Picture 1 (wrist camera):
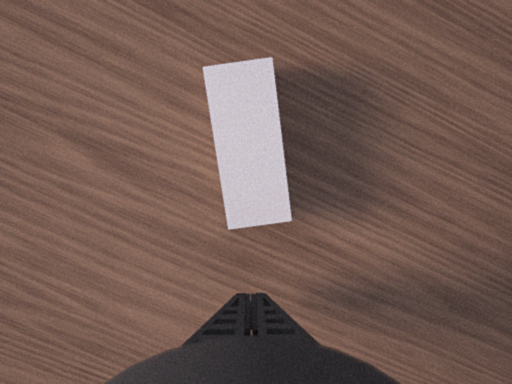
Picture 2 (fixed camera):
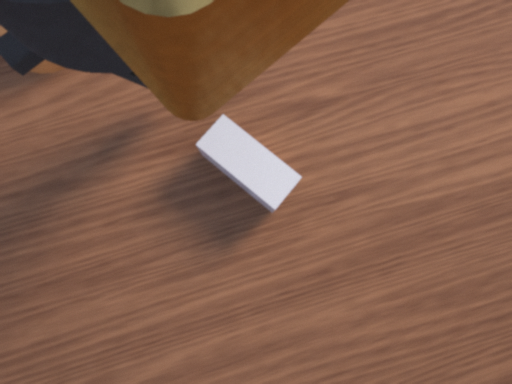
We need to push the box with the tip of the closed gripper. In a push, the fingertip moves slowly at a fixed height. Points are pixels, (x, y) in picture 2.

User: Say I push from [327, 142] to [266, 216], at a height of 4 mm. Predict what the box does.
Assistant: It slides, and turns clockwise by about 55° (seen from above).
